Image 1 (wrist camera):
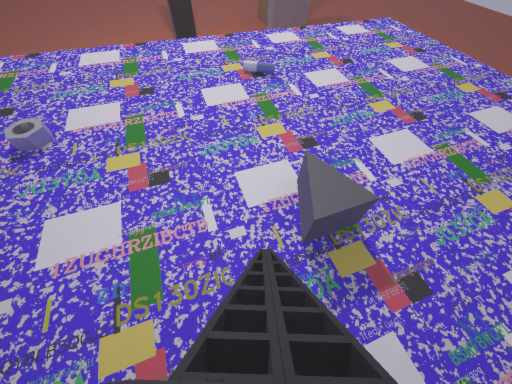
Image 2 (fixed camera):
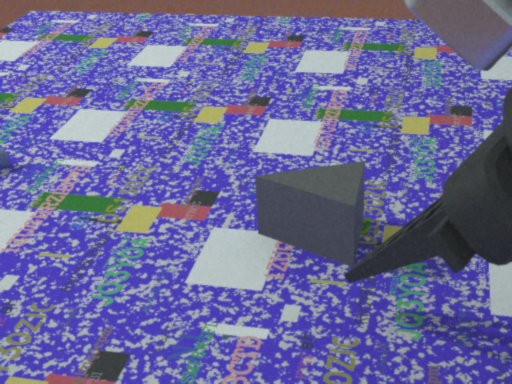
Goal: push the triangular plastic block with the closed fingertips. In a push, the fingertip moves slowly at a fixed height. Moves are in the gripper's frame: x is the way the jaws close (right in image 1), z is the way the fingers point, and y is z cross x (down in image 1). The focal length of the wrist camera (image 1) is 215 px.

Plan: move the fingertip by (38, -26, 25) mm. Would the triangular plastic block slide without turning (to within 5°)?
No

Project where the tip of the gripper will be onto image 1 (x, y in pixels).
(311, 210)
